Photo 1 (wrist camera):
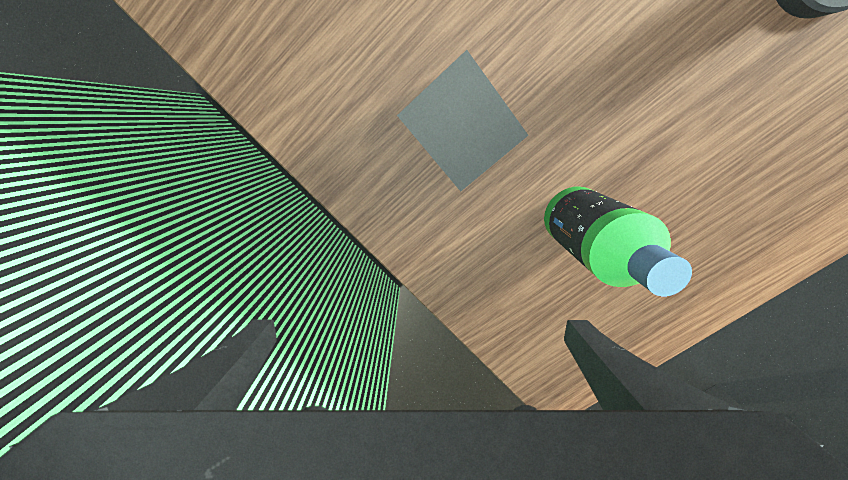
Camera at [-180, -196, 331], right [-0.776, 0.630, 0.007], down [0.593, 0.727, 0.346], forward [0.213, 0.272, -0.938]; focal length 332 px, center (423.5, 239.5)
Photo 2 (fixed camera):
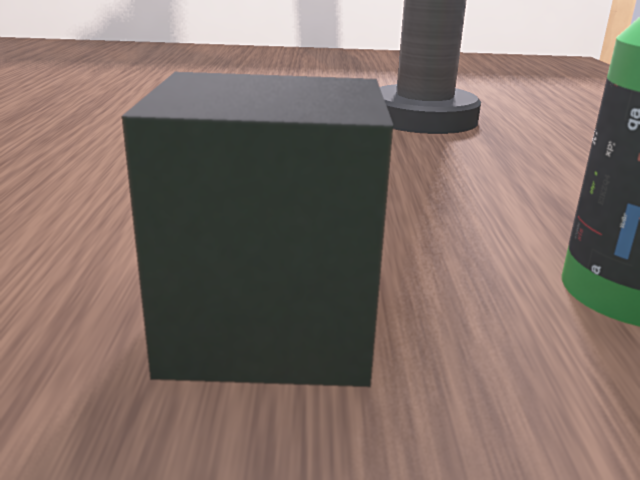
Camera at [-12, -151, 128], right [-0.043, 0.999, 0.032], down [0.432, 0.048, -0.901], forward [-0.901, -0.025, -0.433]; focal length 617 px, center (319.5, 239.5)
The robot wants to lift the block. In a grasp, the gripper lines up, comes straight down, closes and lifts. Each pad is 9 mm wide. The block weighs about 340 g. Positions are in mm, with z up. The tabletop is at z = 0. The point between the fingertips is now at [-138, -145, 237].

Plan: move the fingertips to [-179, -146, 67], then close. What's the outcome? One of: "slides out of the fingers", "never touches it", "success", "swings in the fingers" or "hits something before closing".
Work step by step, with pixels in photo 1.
Open fingertips: [398, 171] and [522, 171]
Their height above the table: 67 mm
Way in: clear.
The fingers overlap it by 19 mm from their tips.
They meet a corner or a slope.
That's too steep for friction to hold.
Answer: slides out of the fingers
